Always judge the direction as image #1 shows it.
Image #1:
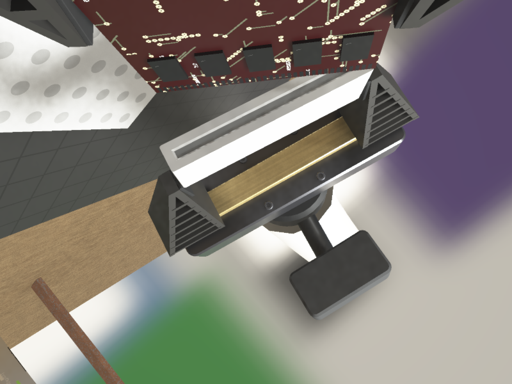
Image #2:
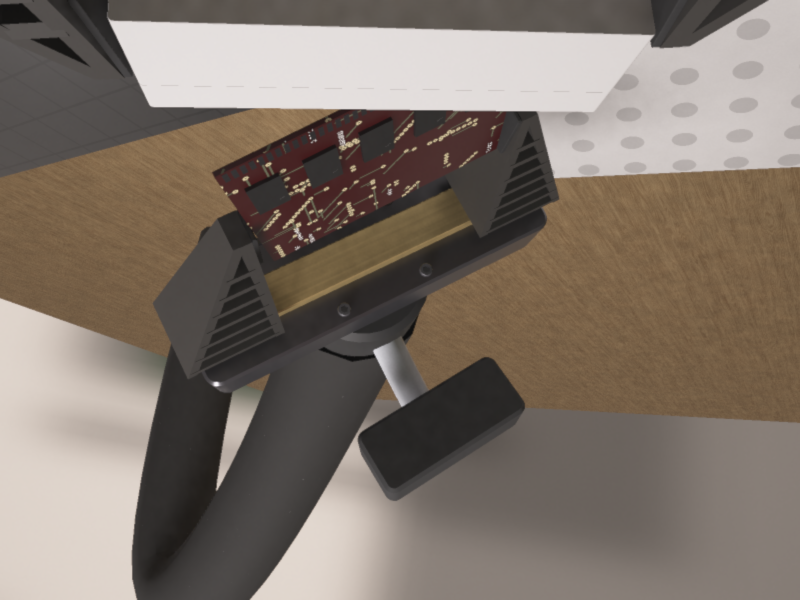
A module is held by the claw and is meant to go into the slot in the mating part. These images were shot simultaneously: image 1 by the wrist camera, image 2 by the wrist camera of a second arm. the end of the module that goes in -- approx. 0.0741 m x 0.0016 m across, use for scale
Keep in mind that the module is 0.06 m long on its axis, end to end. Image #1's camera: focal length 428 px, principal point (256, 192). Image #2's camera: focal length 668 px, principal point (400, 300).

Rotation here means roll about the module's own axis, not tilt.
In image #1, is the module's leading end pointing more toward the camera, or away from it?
away
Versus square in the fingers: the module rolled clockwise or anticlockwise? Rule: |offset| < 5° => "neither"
neither
